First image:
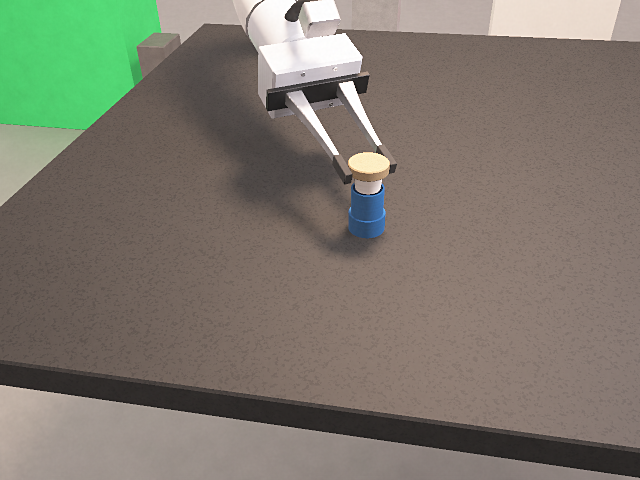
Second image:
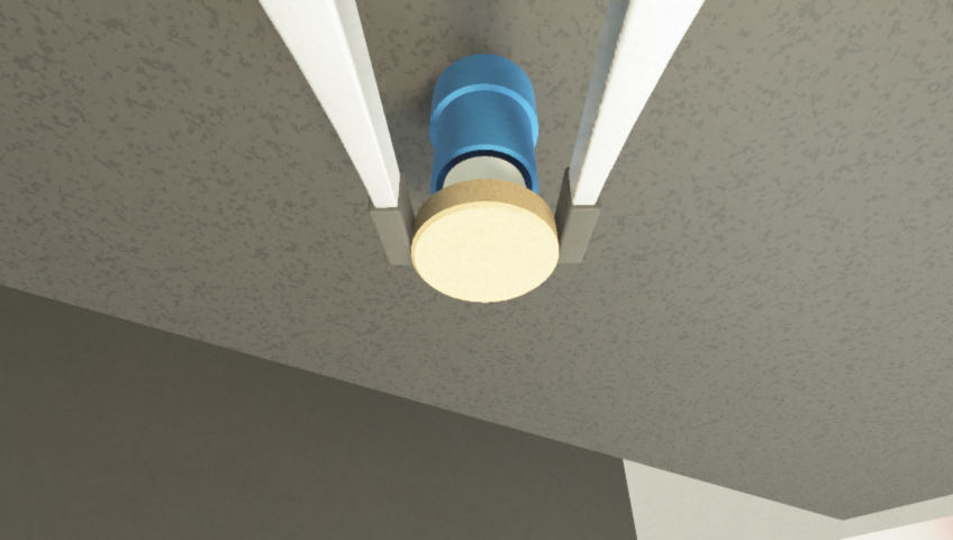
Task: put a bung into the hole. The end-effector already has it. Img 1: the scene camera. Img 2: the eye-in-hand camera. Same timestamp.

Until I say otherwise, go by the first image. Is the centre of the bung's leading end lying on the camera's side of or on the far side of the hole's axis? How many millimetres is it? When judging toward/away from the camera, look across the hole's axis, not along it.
0.0 mm
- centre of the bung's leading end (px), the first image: (367, 187)
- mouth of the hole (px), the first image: (367, 187)
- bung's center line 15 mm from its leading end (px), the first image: (368, 173)
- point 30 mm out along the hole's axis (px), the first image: (368, 158)
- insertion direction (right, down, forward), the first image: [0.01, 0.80, 0.59]
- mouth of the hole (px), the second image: (484, 189)
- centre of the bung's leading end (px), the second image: (484, 189)
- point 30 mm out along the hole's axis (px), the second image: (485, 269)
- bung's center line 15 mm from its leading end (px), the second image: (484, 226)
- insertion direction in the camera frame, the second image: [0.00, -0.76, 0.65]
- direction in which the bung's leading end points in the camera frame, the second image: [0.00, -0.76, 0.65]
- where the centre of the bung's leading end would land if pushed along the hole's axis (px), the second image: (484, 189)
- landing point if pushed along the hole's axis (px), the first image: (367, 187)
